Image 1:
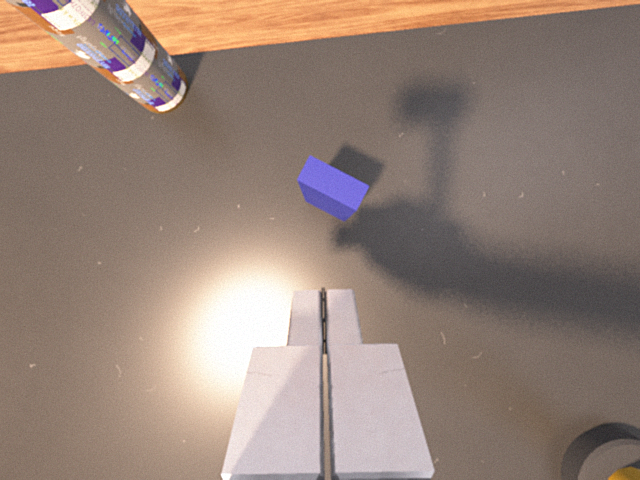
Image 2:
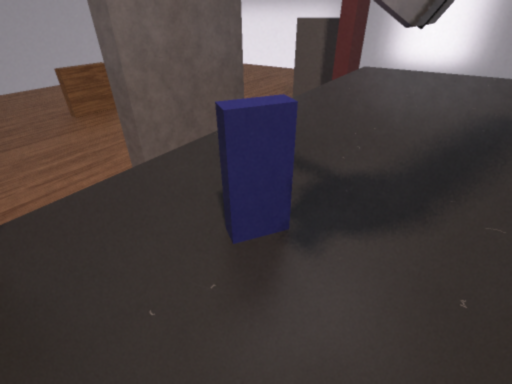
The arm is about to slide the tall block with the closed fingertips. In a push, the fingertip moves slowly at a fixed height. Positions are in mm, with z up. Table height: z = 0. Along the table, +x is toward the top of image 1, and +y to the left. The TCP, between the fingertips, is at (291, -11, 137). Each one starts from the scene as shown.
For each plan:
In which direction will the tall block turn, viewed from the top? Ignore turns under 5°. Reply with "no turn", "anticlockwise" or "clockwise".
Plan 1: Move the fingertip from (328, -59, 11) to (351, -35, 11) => no turn
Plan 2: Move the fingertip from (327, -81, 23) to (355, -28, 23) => no turn
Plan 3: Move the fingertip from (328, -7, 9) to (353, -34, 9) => anticlockwise
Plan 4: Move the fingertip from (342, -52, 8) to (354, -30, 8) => no turn
